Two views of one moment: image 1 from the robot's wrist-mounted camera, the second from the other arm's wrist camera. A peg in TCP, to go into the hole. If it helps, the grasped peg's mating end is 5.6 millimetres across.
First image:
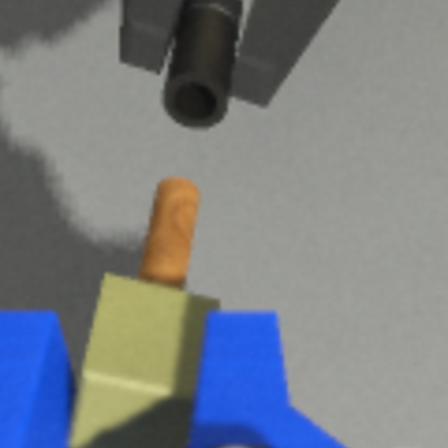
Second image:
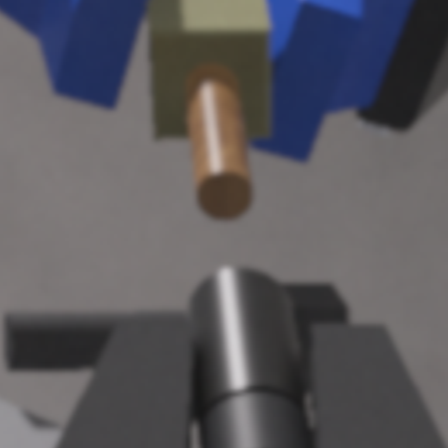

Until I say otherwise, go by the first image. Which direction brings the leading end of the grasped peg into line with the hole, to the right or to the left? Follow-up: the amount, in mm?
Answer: 0.0 mm
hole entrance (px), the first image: (195, 101)
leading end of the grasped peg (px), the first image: (177, 194)
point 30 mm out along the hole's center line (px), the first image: (168, 244)
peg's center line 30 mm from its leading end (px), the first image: (145, 366)
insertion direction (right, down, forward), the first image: [0.01, -0.74, 0.67]
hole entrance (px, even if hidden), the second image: (239, 312)
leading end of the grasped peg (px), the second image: (224, 196)
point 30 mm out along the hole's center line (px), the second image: (219, 147)
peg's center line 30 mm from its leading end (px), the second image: (208, 60)
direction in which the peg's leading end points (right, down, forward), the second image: [0.15, 0.62, -0.77]
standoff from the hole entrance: 20.3 mm
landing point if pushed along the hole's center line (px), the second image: (239, 312)
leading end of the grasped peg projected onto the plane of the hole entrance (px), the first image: (195, 101)
